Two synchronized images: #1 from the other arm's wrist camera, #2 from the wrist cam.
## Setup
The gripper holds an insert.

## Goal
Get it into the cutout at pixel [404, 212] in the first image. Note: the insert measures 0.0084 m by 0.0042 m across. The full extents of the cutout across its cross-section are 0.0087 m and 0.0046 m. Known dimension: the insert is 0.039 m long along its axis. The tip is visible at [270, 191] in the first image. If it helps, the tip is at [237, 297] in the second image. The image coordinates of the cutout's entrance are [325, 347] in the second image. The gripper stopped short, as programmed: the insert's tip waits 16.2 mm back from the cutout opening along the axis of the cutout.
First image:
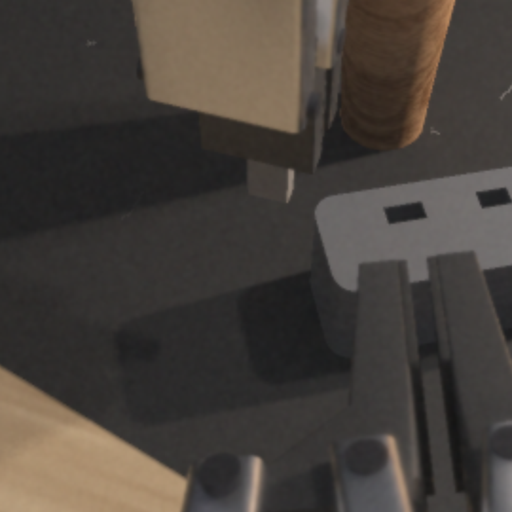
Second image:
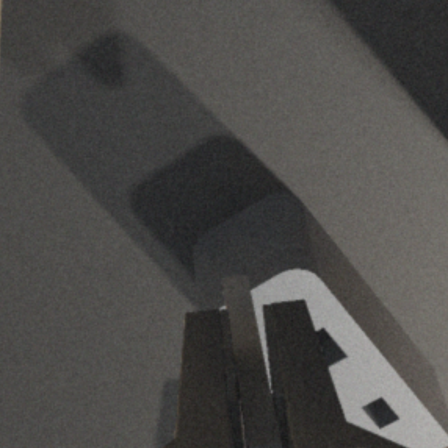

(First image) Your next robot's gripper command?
Swing the insert's tail end 2° toward the viewer, pivoting on its tip. Roll it 29° anticlockwise, as seen from its tail end. Move the insert 29 mm to the right and 10 mm away from the viewer. Then guide it straight in.
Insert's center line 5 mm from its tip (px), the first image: [270, 174]
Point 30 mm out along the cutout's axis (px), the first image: [419, 122]
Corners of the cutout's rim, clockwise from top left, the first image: [383, 207], [420, 201], [426, 217], [388, 223]
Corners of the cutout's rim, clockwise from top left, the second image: [302, 339], [323, 327], [347, 356], [327, 367]
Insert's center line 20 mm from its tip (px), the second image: [251, 375]
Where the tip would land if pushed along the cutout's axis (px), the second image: [230, 242]
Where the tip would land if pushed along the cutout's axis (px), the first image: [269, 237]
